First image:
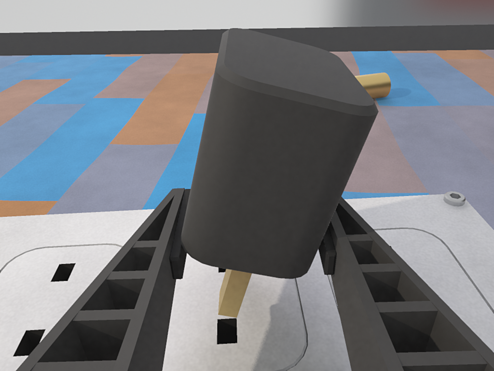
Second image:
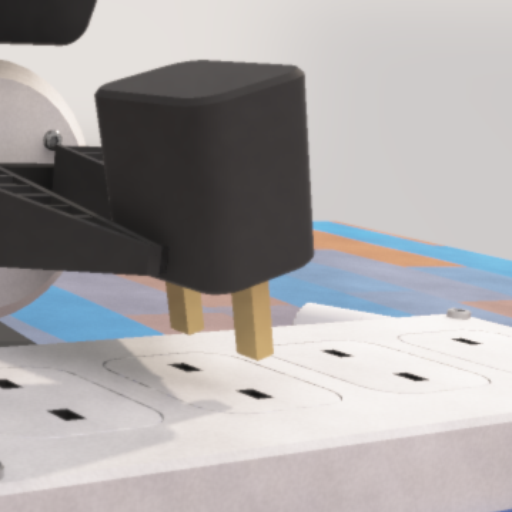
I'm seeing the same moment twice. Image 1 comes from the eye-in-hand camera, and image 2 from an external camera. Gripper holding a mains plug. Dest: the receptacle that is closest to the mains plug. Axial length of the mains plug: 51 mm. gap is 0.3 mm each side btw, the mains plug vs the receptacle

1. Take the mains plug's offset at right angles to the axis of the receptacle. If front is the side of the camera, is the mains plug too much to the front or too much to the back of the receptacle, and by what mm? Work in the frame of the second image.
Too much to the front, 0.7 mm.
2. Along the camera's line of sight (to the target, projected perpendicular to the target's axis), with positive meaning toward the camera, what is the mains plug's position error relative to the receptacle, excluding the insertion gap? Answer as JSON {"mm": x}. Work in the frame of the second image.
{"mm": 0.7}
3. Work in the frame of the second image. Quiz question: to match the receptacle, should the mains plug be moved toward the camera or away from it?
Away from it
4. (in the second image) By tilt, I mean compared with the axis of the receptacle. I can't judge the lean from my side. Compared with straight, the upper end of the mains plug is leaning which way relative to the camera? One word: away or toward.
toward
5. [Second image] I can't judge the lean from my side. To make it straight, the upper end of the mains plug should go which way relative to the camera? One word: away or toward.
away
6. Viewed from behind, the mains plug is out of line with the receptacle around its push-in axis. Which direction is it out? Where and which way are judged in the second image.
Clockwise
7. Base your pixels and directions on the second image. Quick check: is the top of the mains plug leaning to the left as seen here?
Yes.
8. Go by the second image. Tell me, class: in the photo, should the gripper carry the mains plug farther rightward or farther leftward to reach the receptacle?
It should carry it farther rightward.
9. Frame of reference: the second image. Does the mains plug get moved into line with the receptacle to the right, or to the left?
right
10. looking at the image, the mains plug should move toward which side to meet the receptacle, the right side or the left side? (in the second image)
the right side
